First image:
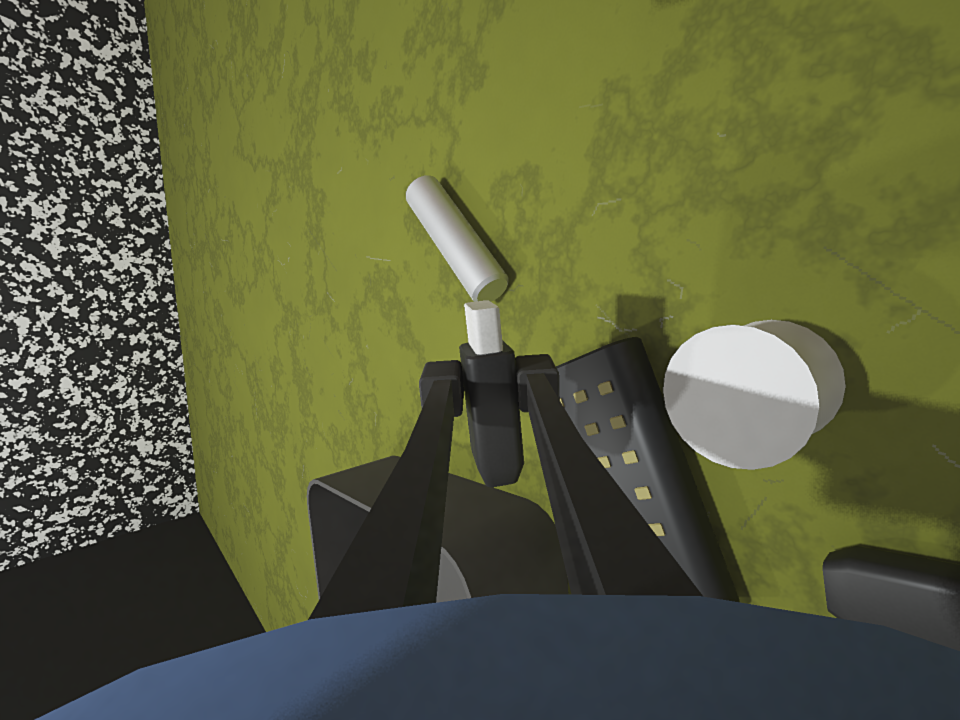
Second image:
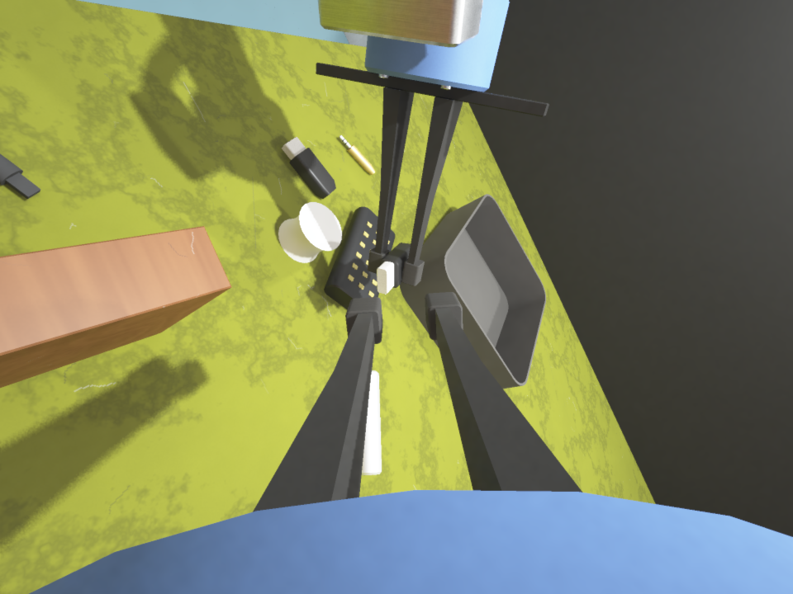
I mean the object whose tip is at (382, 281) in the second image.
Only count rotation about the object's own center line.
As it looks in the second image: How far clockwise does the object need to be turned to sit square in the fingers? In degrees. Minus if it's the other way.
9
